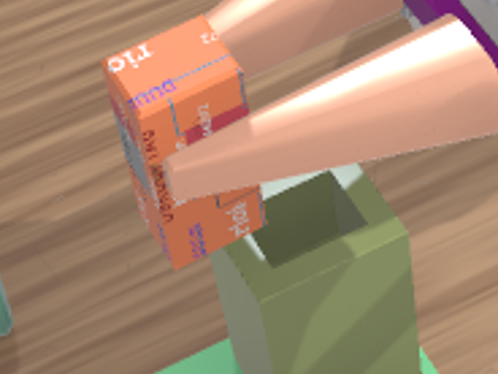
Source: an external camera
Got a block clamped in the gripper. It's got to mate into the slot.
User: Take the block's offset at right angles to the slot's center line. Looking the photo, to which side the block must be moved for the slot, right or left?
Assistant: Right
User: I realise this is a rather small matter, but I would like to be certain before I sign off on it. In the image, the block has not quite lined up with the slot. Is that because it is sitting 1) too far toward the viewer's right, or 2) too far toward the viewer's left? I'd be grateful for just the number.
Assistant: 2
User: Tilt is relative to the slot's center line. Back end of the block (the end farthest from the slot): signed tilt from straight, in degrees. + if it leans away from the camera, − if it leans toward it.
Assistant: -4.2°
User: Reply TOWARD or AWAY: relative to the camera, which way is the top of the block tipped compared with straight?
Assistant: TOWARD
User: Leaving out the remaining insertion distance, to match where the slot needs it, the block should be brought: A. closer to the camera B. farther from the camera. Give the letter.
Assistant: B
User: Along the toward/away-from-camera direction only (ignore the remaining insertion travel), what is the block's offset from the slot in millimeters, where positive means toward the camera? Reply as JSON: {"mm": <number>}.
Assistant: {"mm": 3.3}
